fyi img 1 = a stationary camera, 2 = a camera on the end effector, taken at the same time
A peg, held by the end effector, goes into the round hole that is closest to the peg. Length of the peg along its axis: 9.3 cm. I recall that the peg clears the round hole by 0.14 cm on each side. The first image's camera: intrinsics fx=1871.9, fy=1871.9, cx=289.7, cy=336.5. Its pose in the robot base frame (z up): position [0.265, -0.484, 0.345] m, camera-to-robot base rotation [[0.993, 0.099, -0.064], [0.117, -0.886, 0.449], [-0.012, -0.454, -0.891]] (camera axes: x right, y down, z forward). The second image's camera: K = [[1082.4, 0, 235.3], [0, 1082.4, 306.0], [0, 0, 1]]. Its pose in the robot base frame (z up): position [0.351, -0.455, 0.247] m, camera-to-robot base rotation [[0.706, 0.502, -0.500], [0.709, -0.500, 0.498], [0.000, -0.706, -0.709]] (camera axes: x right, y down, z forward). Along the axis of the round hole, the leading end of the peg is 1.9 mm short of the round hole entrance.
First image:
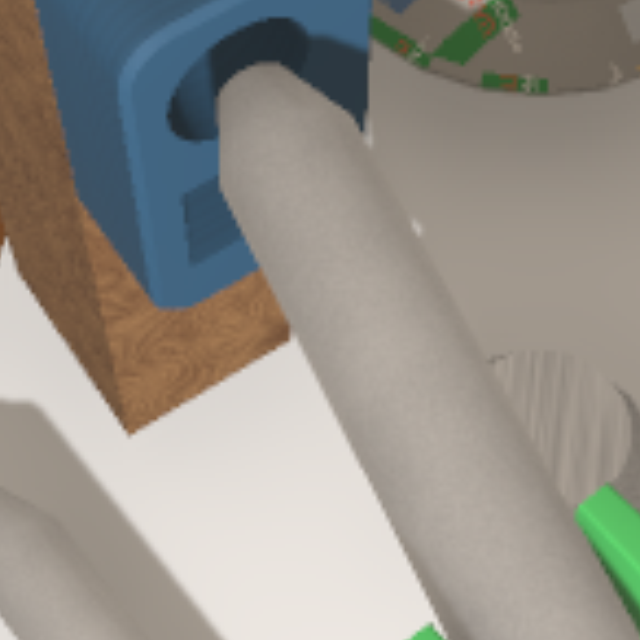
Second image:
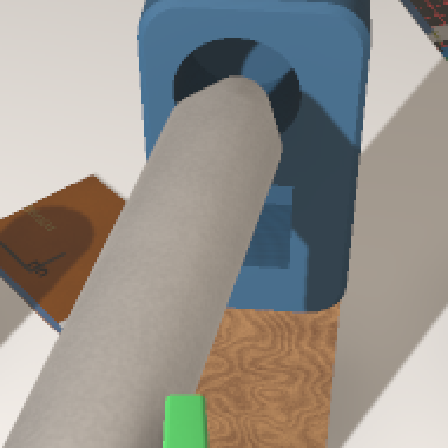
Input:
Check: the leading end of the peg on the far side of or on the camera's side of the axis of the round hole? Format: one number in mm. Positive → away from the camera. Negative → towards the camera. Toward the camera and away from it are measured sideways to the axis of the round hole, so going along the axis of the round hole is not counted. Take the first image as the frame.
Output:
0.4

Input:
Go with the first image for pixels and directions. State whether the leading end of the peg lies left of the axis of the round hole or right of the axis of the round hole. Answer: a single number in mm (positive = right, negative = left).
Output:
0.8

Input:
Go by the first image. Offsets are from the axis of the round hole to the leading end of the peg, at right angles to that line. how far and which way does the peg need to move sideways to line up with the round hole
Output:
0.8 mm left

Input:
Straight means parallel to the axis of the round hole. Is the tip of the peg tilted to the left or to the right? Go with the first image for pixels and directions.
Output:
The tip is tilted to the right.
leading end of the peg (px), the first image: [252, 88]
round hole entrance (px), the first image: [239, 81]
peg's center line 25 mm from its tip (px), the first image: [331, 237]
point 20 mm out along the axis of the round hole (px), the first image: [323, 188]
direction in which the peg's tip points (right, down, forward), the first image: [-0.41, -0.81, 0.42]
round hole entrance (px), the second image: [236, 94]
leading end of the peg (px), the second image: [240, 101]
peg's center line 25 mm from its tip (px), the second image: [202, 191]
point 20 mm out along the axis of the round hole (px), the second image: [226, 165]
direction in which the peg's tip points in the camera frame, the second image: [0.25, -0.69, 0.68]
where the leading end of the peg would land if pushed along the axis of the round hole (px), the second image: [241, 95]
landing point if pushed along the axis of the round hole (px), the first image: [244, 78]

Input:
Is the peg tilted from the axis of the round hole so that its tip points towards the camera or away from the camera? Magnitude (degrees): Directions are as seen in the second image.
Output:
1° towards

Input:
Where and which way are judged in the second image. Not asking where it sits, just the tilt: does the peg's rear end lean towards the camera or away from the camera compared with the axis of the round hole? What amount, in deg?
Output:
1° away
